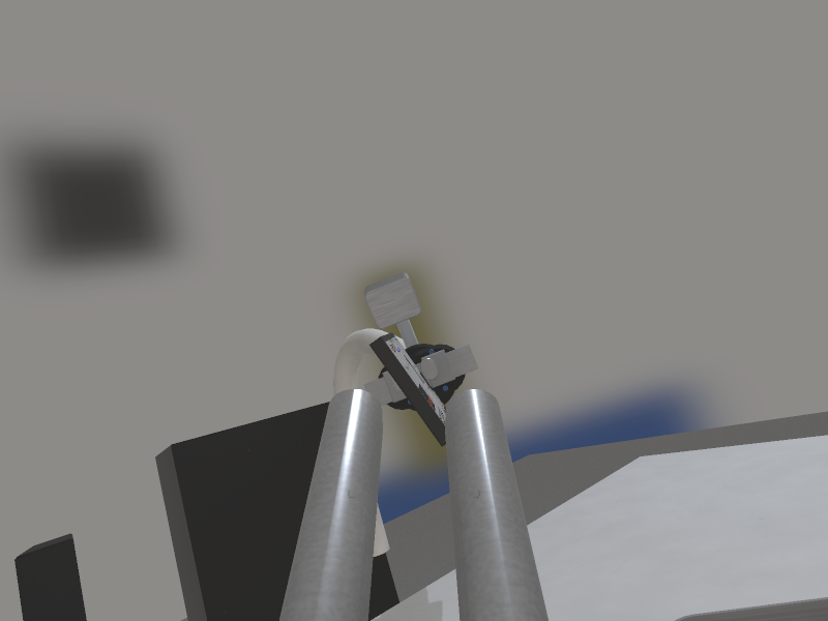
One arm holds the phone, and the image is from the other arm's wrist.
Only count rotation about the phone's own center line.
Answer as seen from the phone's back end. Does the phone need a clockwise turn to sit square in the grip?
No
